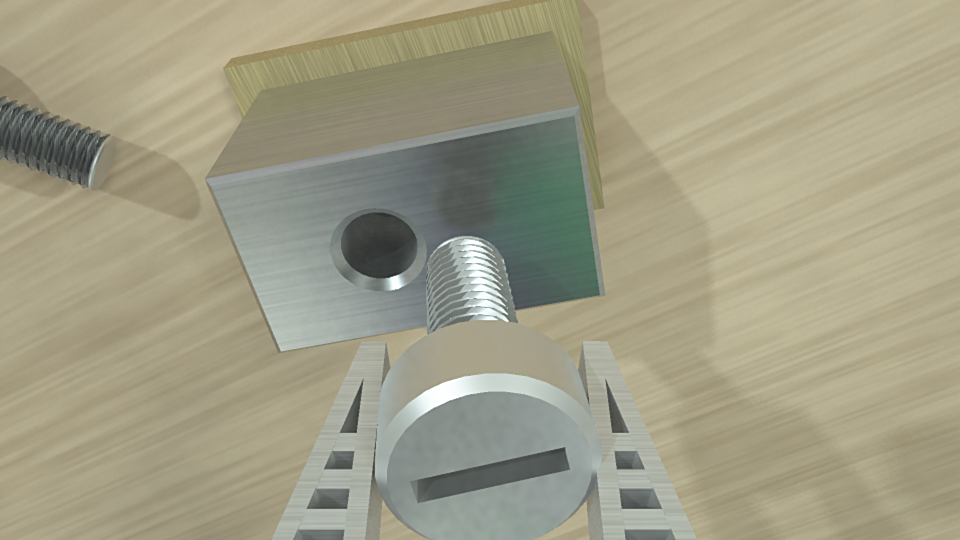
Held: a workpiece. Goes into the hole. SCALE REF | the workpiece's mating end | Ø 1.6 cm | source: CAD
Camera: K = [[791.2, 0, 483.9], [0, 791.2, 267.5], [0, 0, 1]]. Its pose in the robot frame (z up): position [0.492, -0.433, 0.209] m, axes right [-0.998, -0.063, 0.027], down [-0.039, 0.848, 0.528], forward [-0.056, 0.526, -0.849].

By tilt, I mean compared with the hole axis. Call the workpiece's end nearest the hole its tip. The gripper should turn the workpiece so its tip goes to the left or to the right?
So the tip goes to the right.

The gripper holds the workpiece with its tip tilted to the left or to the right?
The tip is tilted to the left.

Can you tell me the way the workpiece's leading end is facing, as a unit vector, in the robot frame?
[0.05, 0.08, -1.00]

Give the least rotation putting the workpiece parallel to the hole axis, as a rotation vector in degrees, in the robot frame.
[-4, 3, 0]

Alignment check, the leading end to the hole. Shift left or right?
left

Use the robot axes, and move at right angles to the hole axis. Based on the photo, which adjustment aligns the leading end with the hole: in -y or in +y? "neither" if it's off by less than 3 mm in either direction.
+y

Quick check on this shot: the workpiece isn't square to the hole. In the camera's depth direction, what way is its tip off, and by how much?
Away from the camera, 5°

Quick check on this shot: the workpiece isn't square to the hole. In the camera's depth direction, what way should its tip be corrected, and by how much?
Toward the camera, 5°

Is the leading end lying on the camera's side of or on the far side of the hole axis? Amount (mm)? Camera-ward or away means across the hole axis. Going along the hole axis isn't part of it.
camera's side, 5.2 mm

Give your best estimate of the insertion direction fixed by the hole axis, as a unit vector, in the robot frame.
[0.00, 0.00, -1.00]

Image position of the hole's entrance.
(378, 251)

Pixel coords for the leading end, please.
(465, 270)

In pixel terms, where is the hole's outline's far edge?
(377, 283)

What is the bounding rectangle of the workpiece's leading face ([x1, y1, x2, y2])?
[428, 237, 501, 301]

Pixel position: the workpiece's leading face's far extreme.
(461, 302)

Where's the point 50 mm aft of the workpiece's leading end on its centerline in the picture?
(485, 435)

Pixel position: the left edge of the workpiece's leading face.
(428, 268)

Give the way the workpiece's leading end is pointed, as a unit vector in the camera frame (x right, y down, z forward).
[-0.08, -0.46, 0.88]

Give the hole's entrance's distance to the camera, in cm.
17.0 cm

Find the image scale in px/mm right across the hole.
4.7

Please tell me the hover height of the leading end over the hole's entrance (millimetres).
13.3 mm

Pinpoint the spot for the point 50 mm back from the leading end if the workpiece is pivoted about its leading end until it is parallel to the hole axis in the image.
(467, 455)

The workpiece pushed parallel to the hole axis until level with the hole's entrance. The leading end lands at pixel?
(464, 236)

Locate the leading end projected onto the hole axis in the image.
(372, 285)
